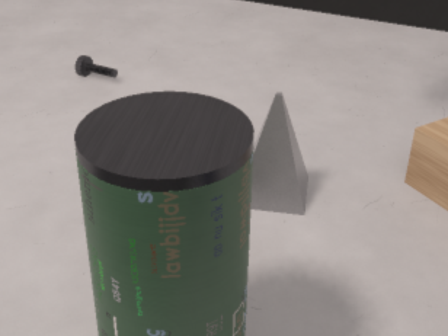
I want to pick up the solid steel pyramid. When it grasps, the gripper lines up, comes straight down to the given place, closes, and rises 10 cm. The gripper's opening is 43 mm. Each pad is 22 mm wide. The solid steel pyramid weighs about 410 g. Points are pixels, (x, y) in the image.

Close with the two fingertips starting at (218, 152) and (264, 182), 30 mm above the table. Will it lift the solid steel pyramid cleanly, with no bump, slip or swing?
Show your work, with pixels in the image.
Way in: clear.
The fingers overlap it by 4 mm from their tips.
They meet a corner or a slope.
That's too steep for friction to hold.
Answer: No
